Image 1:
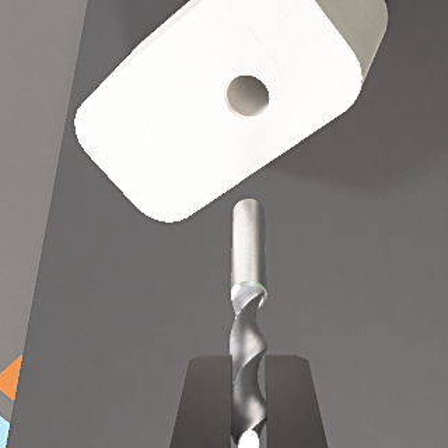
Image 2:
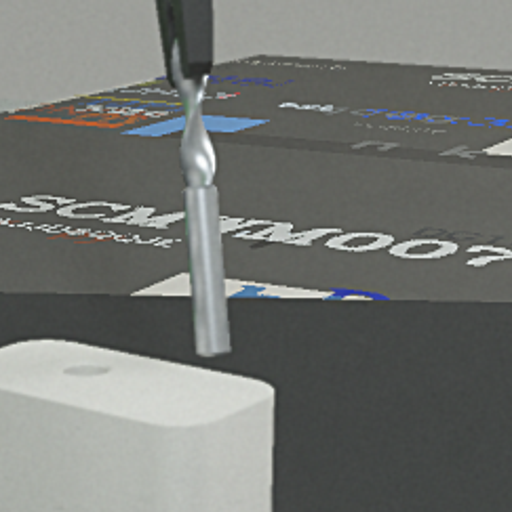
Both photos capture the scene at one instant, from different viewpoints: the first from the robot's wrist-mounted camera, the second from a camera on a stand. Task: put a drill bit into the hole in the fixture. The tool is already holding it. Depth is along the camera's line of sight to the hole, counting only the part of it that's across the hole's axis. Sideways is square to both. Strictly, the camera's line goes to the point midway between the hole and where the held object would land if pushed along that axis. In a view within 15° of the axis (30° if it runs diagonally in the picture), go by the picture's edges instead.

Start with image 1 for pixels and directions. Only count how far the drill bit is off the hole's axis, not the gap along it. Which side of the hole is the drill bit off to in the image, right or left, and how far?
Right, 10.9 mm
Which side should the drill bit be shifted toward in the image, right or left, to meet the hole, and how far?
Left, 10.9 mm
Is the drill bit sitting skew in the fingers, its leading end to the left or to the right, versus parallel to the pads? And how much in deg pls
0°
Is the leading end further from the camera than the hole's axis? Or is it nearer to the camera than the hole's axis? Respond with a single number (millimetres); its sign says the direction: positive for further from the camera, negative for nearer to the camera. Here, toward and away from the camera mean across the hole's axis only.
20.7
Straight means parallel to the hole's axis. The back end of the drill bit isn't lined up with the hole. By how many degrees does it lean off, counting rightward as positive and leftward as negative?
+13°
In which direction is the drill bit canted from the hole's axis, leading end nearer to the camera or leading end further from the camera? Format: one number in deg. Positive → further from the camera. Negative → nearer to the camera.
9
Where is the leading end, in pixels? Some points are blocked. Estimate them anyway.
(248, 211)
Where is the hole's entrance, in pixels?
(247, 97)
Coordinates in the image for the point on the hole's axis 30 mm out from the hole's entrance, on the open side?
(196, 176)
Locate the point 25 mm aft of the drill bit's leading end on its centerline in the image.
(248, 282)
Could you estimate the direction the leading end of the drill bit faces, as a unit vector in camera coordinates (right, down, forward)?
[-0.01, -0.60, 0.80]
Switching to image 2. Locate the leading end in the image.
(213, 355)
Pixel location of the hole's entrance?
(85, 369)
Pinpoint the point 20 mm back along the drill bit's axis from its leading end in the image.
(204, 242)
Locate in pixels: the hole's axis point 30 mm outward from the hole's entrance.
(81, 197)
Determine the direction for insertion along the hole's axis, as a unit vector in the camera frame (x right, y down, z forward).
[0.00, 0.90, 0.43]
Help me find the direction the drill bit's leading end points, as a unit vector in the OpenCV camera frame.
[0.09, 0.98, 0.18]
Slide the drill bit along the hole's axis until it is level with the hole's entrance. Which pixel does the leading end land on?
(213, 360)
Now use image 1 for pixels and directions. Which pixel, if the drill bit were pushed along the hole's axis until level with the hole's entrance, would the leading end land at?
(249, 209)
